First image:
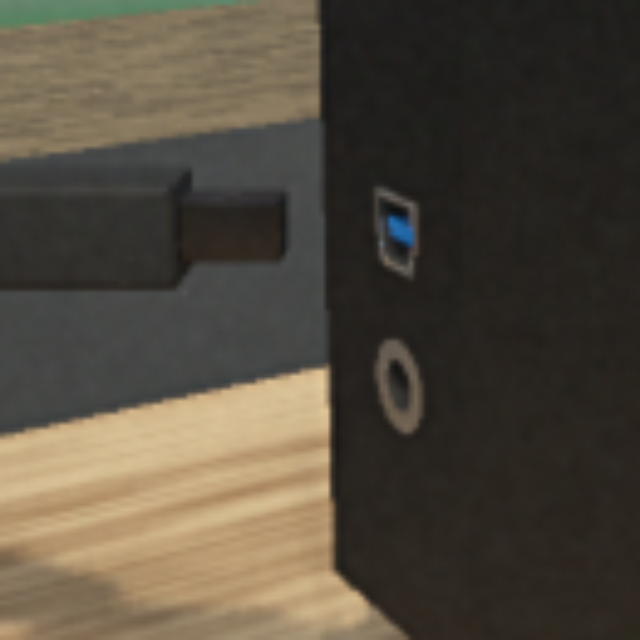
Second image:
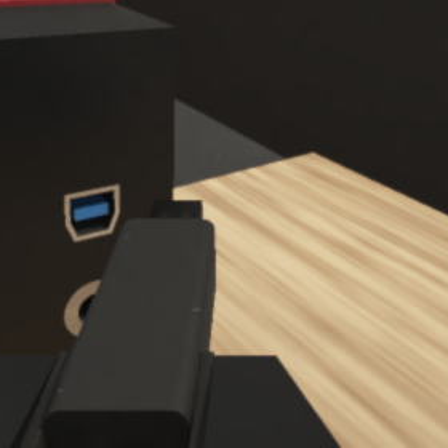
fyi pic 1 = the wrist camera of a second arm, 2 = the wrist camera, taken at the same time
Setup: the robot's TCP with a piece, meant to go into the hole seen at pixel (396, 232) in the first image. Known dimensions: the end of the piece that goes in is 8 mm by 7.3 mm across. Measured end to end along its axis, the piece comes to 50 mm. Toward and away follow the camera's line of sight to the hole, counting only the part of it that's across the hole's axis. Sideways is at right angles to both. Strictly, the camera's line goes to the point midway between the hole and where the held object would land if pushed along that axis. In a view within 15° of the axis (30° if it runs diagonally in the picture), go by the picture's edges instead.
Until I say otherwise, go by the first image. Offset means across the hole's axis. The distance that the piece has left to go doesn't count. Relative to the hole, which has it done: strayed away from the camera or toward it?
toward
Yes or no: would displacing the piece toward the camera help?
No
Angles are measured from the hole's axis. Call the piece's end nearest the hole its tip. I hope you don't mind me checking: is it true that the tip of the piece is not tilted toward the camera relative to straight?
No
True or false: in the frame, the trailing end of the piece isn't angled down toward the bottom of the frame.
True
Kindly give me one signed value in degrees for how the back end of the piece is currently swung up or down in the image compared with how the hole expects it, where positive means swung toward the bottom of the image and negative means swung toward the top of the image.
-9°
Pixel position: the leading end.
(283, 226)
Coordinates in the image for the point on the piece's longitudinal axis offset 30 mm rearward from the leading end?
(36, 225)
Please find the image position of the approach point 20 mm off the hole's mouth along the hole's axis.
(251, 255)
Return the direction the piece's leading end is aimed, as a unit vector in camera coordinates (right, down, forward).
[0.99, -0.01, -0.16]
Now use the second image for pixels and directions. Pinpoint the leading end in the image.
(179, 219)
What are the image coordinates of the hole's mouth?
(92, 213)
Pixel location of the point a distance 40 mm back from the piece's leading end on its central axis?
(137, 390)
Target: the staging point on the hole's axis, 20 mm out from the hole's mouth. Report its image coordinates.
(133, 262)
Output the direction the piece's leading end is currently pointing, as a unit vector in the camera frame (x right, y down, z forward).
[0.00, -0.24, 0.97]
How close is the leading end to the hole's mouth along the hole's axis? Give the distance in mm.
19.4 mm
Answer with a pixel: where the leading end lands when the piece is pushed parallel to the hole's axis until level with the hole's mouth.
(135, 178)
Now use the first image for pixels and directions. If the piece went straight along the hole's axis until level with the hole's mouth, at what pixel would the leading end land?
(428, 205)
